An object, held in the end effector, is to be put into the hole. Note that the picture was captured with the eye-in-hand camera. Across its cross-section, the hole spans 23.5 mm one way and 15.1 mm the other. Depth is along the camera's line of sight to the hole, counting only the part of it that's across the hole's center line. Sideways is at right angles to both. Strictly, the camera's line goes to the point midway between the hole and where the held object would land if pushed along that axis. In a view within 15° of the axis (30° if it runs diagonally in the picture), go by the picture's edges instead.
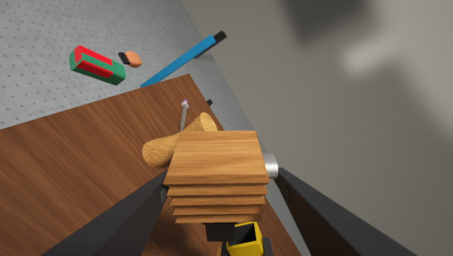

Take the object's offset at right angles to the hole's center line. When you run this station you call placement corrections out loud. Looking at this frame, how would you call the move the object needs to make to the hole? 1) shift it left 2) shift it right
2
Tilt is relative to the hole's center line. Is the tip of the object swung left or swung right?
It's swung left.
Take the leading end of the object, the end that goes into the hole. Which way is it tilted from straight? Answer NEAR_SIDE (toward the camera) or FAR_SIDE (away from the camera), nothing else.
FAR_SIDE
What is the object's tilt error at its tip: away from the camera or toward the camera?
The tip is off by 15.6° away from the camera.
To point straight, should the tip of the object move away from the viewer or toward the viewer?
toward
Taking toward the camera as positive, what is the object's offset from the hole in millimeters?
-7.2 mm
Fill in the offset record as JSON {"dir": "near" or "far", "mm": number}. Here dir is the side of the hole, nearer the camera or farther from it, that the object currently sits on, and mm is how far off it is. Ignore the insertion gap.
{"dir": "far", "mm": 7.2}
